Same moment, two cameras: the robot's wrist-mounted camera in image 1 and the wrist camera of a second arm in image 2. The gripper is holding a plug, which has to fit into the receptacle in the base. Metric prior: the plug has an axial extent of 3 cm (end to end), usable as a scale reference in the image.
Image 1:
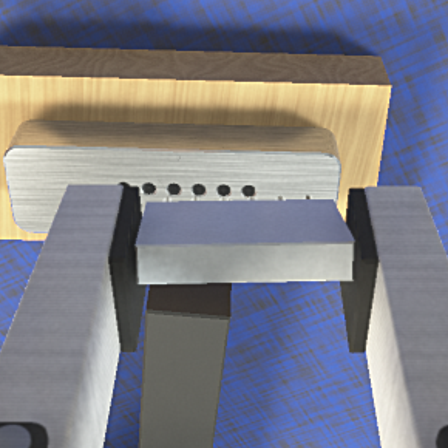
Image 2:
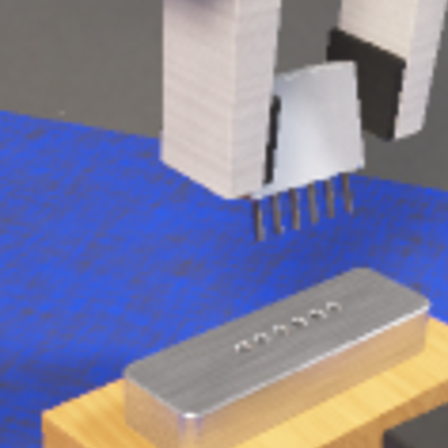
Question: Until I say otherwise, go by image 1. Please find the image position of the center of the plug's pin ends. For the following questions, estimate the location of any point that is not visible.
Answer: (238, 201)
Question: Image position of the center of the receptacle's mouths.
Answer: (186, 190)
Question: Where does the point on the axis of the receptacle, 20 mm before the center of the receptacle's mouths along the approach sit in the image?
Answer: (179, 250)
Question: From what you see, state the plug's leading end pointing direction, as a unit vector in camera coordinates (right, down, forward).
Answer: [-0.05, -0.30, 0.95]
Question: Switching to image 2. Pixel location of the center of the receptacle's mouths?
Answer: (290, 326)
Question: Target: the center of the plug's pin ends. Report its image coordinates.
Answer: (304, 225)
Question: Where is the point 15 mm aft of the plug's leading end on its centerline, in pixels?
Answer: (296, 150)
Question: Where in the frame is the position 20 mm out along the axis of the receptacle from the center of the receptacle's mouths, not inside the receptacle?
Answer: (297, 235)
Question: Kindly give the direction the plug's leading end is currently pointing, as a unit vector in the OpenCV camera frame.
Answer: [0.11, 0.94, 0.31]
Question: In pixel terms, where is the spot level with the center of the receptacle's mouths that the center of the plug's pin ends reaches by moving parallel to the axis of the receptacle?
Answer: (299, 294)
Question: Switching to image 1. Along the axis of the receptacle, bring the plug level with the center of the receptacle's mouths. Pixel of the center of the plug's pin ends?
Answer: (238, 156)
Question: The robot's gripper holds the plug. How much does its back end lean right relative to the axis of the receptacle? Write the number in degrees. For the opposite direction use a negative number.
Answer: 1
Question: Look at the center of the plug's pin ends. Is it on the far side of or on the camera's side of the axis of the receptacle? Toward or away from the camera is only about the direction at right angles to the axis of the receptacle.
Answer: camera's side
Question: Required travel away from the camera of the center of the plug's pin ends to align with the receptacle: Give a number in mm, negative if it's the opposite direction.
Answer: 8.7
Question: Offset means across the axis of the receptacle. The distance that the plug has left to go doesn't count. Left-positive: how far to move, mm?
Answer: 10.1 mm
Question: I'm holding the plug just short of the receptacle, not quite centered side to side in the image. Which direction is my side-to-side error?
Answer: Rightward.
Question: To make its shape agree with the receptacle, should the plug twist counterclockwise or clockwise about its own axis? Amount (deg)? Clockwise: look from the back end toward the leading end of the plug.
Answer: 1° clockwise
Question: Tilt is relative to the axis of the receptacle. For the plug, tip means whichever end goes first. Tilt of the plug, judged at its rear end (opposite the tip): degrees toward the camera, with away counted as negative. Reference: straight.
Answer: 17°
